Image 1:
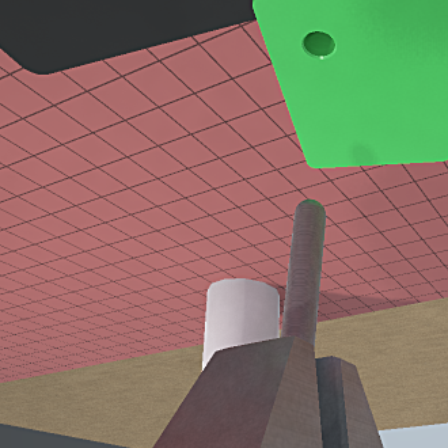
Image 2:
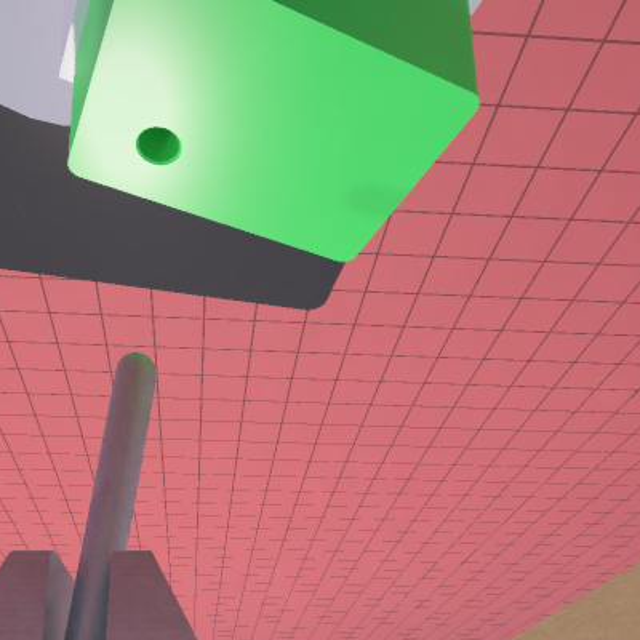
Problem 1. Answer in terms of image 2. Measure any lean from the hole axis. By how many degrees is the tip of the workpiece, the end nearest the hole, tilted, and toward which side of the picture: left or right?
7.2° to the right
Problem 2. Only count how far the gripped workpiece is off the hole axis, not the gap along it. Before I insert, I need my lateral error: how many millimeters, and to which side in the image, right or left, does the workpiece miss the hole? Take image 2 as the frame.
2.0 mm, left
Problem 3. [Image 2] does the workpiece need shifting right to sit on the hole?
yes
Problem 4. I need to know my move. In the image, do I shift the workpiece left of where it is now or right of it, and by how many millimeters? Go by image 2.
Right of it, 2.0 mm
